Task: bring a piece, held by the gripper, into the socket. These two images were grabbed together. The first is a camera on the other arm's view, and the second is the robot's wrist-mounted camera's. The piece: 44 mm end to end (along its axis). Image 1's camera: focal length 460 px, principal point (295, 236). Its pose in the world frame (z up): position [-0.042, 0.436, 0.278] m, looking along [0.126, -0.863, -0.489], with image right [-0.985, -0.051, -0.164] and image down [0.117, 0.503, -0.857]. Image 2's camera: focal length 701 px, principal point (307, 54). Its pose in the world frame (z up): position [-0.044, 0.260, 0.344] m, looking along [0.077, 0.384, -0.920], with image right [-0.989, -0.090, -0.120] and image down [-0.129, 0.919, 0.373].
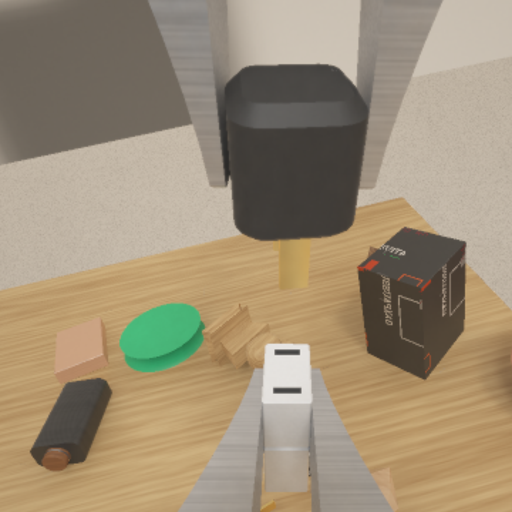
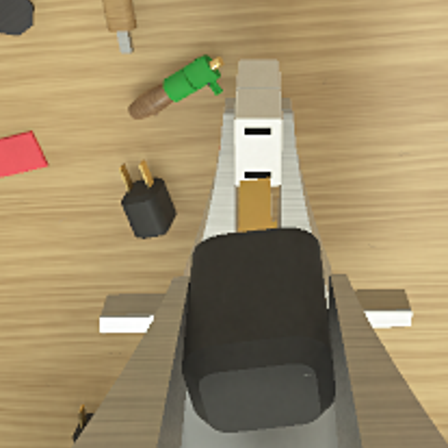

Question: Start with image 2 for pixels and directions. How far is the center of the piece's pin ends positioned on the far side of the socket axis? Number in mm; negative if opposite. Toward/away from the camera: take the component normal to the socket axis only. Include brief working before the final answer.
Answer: Image 2: tip at (259, 202), socket at (258, 153)
Image 1: tip at (289, 267), socket at (287, 370)
Let g be the gap along the axis, d the offset away from image 2's camera, and s the offset to the right in image 2
s ≈ 0.3 mm
In image 2 it looks 10.4 mm out along the axis: 0.51 g + 0.86 d = 10.4
In image 1 it looks 23.0 mm out along the axis: 0.69 g - 0.72 d = 23.0
Solving: g = 28.4 mm, d = -4.7 mm
=> -4.7

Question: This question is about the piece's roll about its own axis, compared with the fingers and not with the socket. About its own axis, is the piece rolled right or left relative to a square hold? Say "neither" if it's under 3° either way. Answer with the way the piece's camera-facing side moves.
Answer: Left

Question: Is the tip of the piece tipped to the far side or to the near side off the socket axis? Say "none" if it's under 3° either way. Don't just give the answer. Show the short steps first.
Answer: If it were straight, the piece would be seen about 35° from end-on
It's seen about 45° from end-on
Its tail end leans 45 - 35 = 10° to the far side, so its tip points to the near side
=> Near side

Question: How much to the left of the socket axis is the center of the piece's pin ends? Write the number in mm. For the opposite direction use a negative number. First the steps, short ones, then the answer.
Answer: Tip at (259, 202), socket at (258, 153)
Gap along the axis ≈ 28.2 mm
Pushed straight in, it lands at (259, 136)
Its miss has a component of 1.3 px right
Scale that way ≈ 3.99 px/mm
Offset = 1.3 / 3.99 = 0.3 mm
=> -0.3

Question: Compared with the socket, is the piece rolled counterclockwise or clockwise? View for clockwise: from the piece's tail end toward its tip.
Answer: Counterclockwise

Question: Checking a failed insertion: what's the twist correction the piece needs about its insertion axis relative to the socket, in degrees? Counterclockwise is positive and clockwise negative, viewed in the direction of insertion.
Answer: -7°
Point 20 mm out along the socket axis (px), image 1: (287, 308)
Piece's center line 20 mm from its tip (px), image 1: (291, 196)
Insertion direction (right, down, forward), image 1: [-0.02, 0.86, 0.50]
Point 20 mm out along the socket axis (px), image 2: (257, 199)
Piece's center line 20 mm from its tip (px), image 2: (259, 278)
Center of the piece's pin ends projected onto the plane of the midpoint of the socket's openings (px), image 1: (288, 356)
